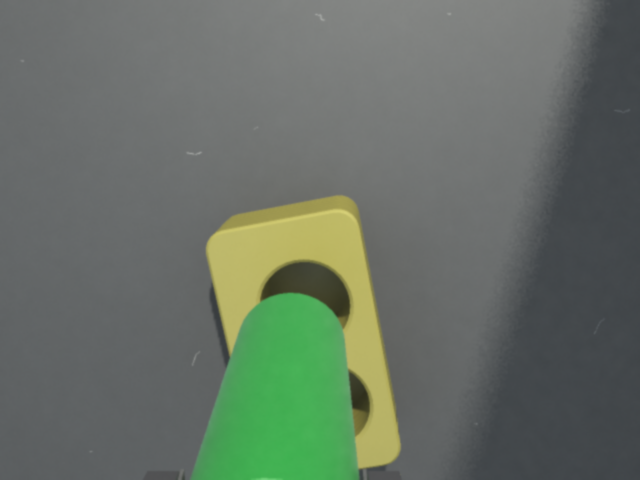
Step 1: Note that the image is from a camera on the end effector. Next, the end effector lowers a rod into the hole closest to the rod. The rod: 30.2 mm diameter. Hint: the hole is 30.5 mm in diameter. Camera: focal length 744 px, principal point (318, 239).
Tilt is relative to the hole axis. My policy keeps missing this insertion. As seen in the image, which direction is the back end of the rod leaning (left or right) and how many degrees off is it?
Right, 3 degrees
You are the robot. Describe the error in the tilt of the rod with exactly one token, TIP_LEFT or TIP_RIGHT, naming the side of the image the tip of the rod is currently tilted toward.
TIP_LEFT
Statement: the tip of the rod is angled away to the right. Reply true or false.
false
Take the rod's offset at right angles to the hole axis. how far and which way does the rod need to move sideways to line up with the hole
1.3 mm right
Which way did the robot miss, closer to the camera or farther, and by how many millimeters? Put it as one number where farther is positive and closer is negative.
-0.8 mm
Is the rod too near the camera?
Yes
